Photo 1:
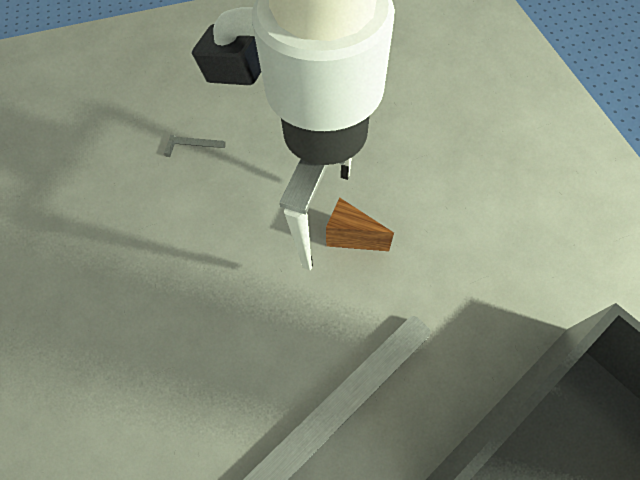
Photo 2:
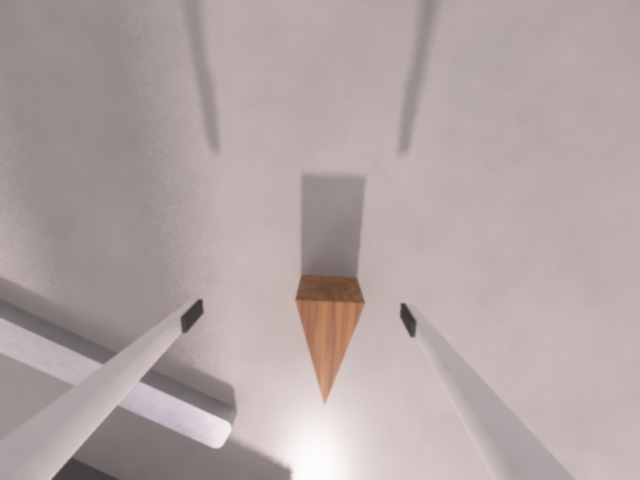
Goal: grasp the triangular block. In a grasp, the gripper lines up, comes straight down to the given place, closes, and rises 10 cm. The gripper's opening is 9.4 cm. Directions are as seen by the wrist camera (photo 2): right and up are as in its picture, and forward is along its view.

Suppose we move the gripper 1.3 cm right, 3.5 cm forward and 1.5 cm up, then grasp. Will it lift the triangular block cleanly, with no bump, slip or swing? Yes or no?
No
